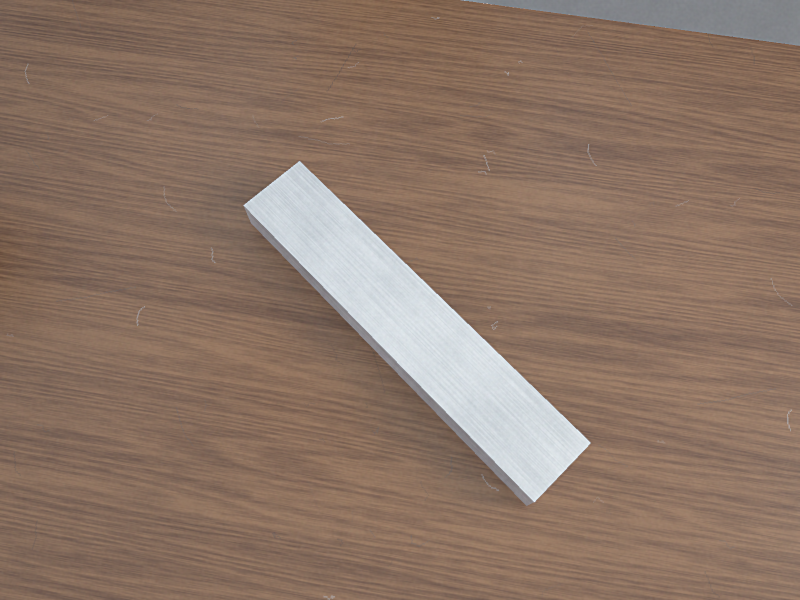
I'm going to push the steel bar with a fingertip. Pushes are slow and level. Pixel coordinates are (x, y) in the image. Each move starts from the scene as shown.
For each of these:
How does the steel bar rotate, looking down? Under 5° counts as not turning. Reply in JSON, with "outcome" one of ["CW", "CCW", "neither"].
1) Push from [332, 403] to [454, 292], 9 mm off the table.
{"outcome": "CCW"}
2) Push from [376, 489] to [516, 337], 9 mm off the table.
{"outcome": "CCW"}
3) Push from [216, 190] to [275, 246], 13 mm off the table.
{"outcome": "neither"}
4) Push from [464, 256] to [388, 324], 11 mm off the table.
{"outcome": "CCW"}
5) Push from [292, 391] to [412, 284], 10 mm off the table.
{"outcome": "CW"}
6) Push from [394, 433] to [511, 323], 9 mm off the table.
{"outcome": "CCW"}
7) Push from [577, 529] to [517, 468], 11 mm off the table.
{"outcome": "neither"}
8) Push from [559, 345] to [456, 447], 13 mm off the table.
{"outcome": "CW"}
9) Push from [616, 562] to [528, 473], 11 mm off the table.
{"outcome": "neither"}
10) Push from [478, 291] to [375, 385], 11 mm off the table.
{"outcome": "CW"}
